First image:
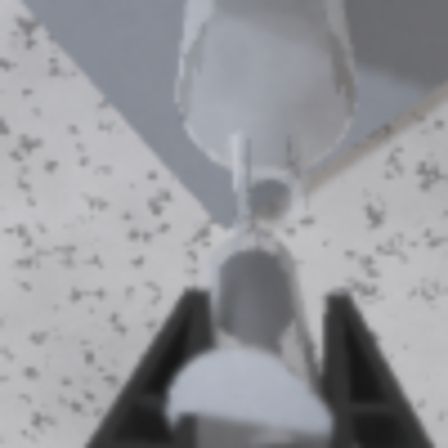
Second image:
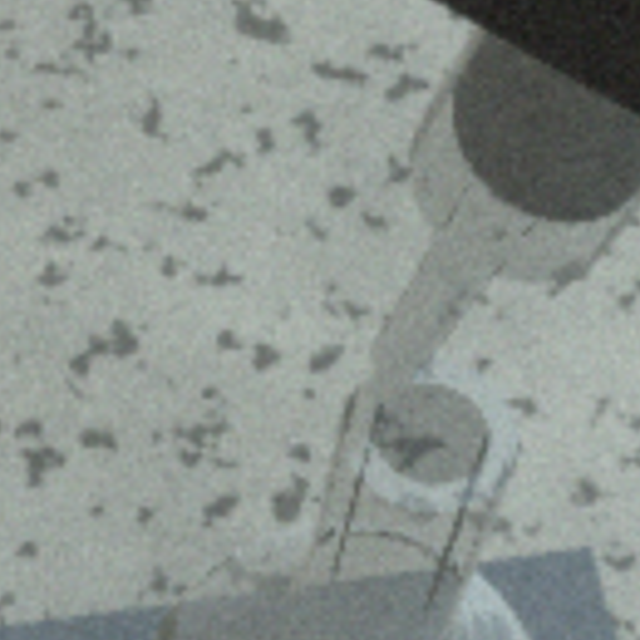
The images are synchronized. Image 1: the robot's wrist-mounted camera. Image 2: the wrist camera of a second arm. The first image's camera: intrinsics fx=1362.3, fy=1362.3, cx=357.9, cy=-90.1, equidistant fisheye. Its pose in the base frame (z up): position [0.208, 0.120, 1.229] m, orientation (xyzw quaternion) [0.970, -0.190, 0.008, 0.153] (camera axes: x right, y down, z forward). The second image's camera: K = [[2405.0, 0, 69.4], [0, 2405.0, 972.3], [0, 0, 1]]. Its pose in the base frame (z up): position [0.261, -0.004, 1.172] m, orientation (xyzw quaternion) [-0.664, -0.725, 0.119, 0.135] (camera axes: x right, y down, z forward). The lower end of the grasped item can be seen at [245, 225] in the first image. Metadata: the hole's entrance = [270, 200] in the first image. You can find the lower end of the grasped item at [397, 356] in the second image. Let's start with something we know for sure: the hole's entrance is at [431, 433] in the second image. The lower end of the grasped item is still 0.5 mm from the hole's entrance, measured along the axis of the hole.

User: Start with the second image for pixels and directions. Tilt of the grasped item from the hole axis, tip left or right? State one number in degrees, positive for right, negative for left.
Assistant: -10
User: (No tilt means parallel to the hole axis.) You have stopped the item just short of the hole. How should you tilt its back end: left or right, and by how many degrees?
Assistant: Left, 10°
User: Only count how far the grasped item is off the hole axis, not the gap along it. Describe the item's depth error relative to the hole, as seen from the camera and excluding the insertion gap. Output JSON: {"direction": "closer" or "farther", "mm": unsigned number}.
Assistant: {"direction": "farther", "mm": 4.9}
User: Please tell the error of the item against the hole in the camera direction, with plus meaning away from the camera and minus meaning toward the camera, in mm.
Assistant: +4.9 mm
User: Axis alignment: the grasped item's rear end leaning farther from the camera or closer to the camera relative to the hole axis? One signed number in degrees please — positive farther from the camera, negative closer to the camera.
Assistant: -4
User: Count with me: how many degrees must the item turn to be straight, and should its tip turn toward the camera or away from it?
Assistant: 4 degrees, toward the camera.
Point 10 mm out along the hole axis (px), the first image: [271, 231]
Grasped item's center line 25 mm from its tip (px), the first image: [252, 281]
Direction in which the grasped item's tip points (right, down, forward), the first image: [-0.12, -0.10, 0.99]
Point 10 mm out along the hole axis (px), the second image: [459, 344]
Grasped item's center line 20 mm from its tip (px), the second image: [504, 199]
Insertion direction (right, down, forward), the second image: [-0.04, 0.35, 0.94]
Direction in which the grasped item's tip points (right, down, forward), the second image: [-0.19, 0.23, 0.96]
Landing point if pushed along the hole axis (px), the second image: [396, 361]
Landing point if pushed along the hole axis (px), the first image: [245, 224]
